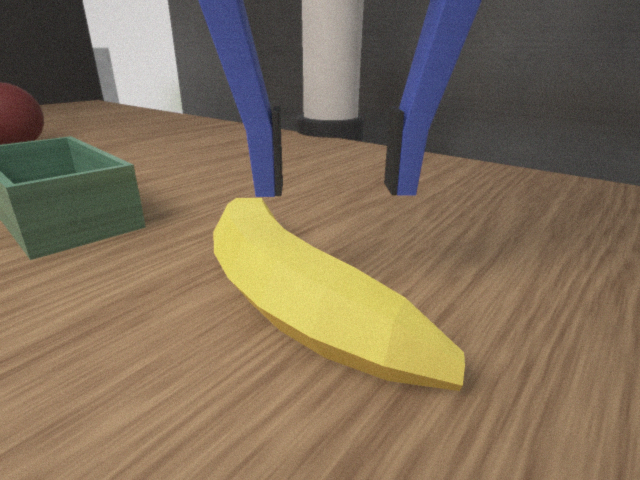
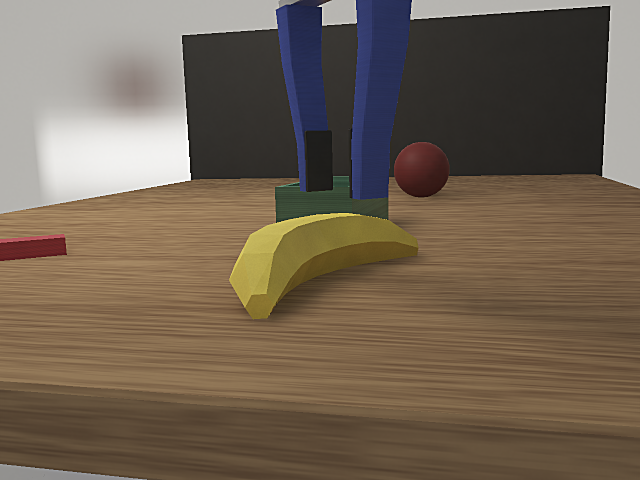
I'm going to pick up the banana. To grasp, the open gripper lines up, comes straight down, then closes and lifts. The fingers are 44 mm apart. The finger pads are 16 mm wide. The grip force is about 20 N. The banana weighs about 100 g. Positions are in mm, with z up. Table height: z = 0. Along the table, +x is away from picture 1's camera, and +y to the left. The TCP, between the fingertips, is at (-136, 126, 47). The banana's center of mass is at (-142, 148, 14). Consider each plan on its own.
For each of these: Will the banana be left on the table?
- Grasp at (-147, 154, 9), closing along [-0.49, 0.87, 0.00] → No
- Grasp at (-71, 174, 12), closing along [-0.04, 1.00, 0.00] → Yes
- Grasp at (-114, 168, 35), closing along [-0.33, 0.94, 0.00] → Yes
